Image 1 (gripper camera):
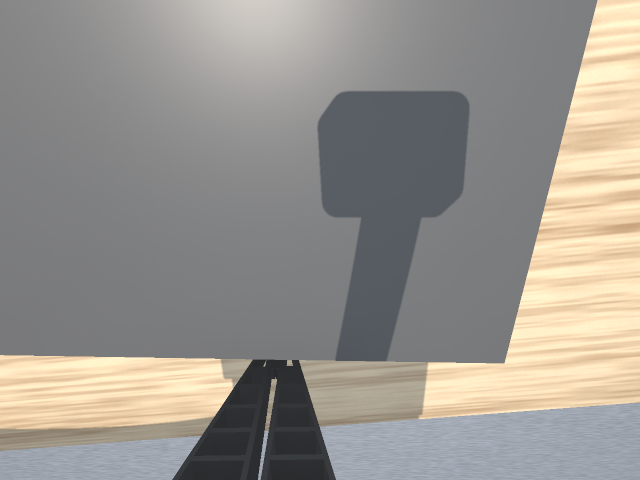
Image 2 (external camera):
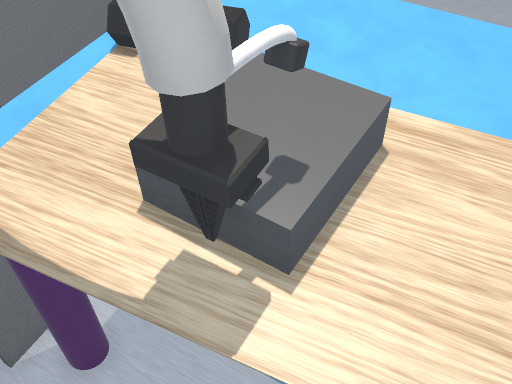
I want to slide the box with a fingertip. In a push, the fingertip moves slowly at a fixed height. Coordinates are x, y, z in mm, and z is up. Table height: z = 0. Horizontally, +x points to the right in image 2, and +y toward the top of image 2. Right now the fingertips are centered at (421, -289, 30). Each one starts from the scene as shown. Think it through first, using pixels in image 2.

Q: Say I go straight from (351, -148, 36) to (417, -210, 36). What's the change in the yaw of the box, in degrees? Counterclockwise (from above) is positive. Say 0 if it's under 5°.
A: Center of mass: (267, 148)
Path: (153, 132) to (210, 172)
Looking along the push, its line passes 66 mm right of the center of mass.
Pushing on the right turns it counterclockwise.
Answer: 22

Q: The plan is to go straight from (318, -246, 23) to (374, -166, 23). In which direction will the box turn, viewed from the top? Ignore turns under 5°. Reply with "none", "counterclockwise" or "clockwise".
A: Center of mass: (267, 148)
Path: (109, 209) to (173, 152)
Looking along the push, its line passes 87 mm left of the center of mass.
Pushing on the left turns it clockwise.
Answer: clockwise
